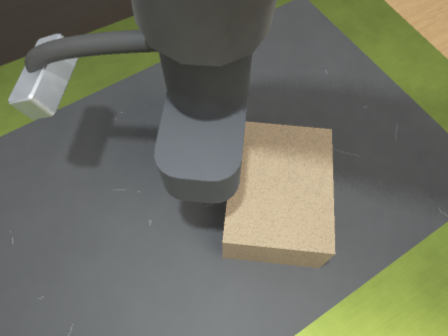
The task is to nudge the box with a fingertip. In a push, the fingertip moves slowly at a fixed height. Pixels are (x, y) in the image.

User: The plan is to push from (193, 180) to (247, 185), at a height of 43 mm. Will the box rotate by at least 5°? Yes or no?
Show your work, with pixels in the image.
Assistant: In the image, it goes mostly right.
The center of mass is at (277, 193). Projected to the push's height, it's at (279, 188).
The push's line passes through the center of mass.
Pushing right, through the center of mass, slides it with almost no turn.
Answer: No
